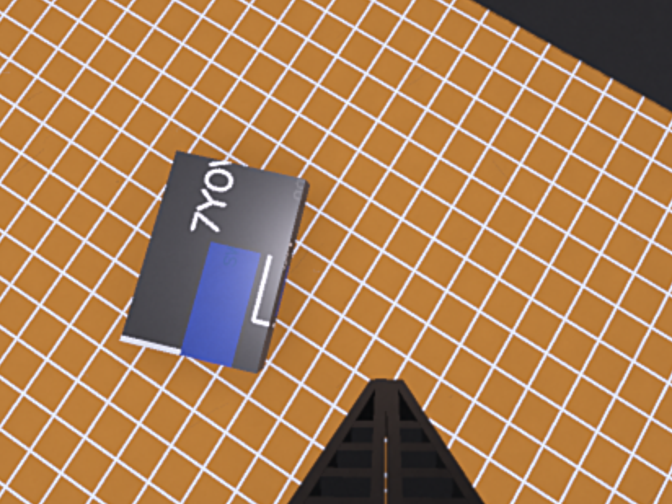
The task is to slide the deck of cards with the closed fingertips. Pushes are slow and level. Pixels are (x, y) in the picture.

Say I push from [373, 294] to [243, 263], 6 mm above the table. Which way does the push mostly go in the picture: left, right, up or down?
left

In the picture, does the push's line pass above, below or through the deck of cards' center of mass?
Through it

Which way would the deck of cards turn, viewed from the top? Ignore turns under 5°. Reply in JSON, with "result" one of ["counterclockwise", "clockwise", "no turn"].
{"result": "no turn"}
